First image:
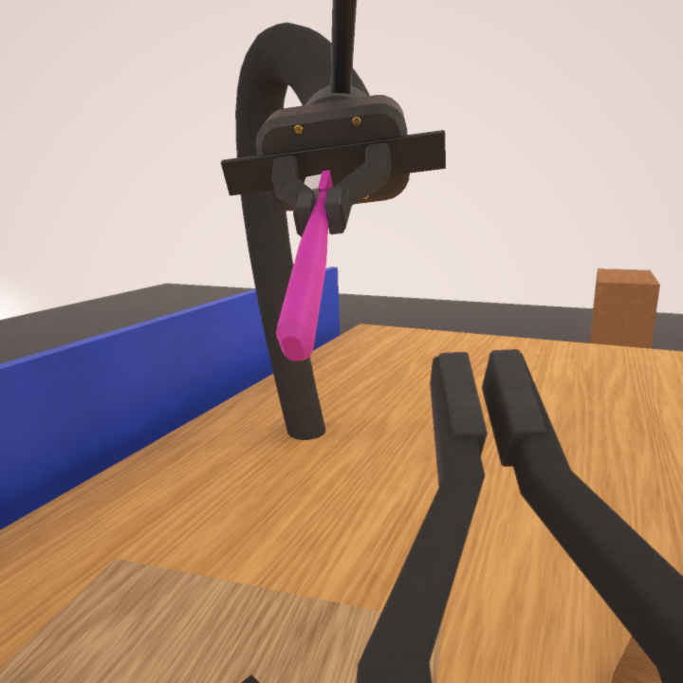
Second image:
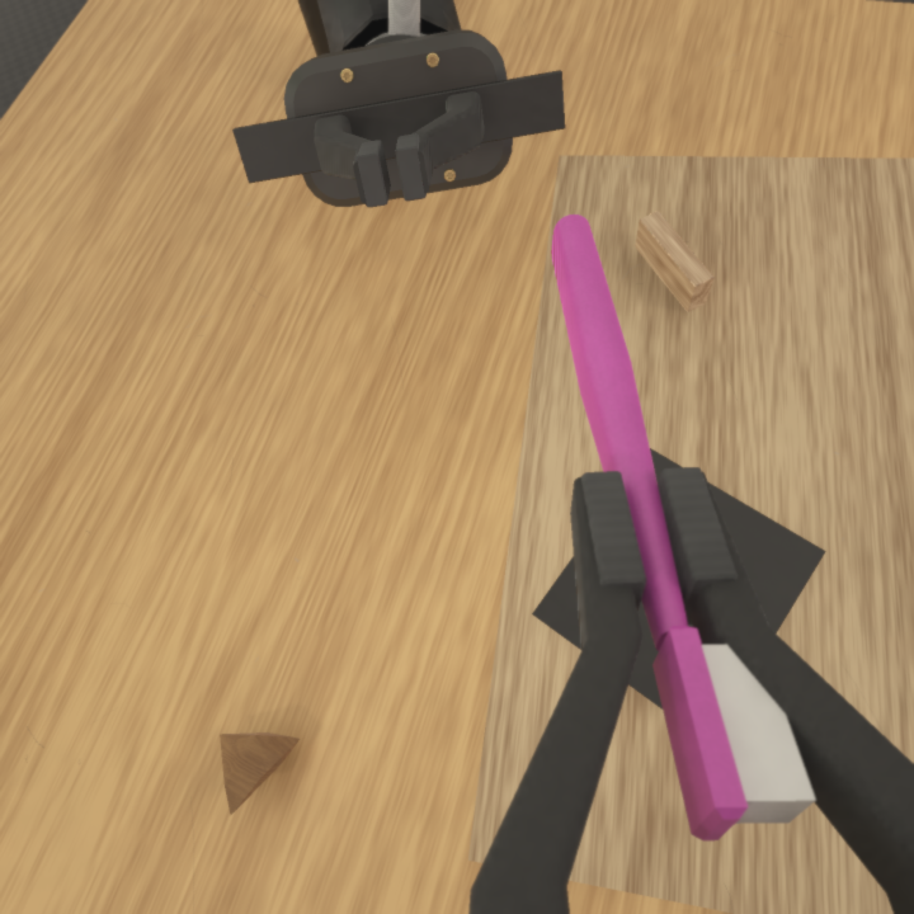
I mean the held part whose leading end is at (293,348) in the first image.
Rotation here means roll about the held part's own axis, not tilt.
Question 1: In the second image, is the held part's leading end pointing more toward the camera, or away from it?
Away
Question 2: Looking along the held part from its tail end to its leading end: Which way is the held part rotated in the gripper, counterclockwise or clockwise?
Clockwise
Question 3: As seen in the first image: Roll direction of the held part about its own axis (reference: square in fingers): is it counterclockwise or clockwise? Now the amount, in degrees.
4° counterclockwise
